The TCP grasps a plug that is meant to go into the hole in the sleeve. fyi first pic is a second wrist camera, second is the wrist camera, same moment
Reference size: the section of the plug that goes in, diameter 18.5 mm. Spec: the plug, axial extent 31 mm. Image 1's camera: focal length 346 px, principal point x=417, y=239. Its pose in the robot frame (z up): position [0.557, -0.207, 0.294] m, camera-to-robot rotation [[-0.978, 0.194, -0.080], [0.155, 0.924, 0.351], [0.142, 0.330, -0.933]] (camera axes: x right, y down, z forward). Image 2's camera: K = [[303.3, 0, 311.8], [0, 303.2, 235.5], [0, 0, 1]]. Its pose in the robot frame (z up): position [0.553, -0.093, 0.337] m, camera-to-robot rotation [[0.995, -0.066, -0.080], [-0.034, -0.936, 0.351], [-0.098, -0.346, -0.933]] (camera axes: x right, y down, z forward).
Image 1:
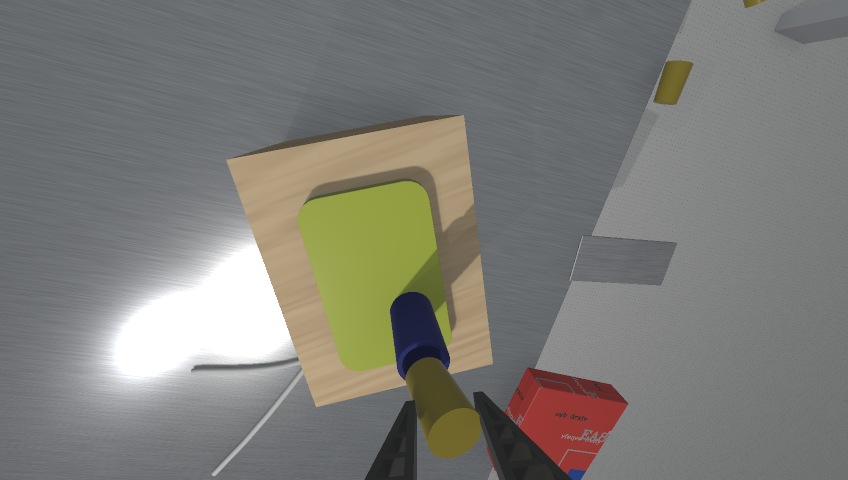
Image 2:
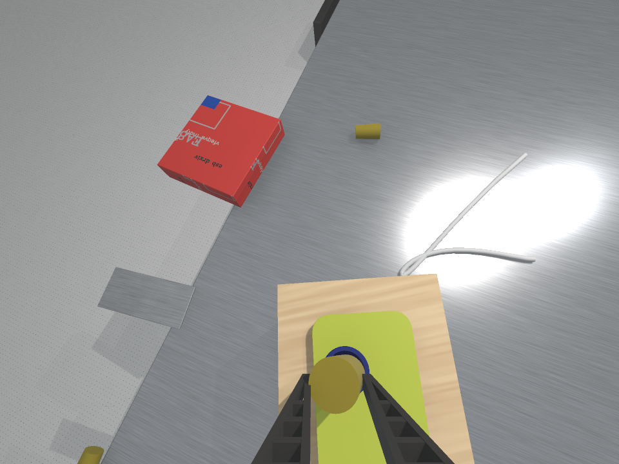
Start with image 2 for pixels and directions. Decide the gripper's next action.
Tilt the plug's rear end 9.7° to the right and 2.6° toward the top of the picture, pivoting on its tip. Shift the plug 0.7 mm toward the top of the picture. Then slide it straight in.
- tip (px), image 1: x=425, y=375
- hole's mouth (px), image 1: x=423, y=363
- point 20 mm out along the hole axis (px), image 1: x=432, y=399
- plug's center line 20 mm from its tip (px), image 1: x=443, y=410
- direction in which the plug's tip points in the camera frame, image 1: [-0.30, -0.26, 0.92]
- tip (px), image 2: x=346, y=374
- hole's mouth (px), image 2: x=345, y=371
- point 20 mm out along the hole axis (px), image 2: x=345, y=374
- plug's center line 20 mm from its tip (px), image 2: x=338, y=380
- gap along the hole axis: 8.0 mm
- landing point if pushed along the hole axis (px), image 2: x=346, y=372
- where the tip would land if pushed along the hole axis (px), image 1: x=422, y=362
